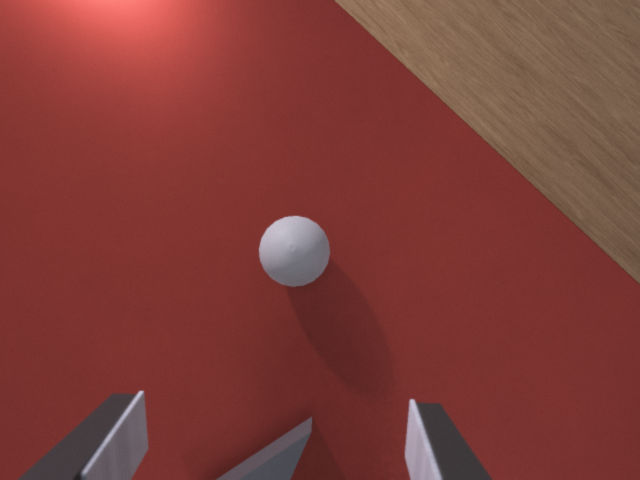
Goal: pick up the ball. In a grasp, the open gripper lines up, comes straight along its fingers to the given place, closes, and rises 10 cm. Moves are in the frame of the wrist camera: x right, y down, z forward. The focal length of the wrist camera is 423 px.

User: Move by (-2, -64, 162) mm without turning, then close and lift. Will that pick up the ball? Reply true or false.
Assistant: false

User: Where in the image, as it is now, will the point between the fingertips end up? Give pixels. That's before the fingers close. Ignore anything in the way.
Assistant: (299, 217)

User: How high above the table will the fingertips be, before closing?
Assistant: 39 mm
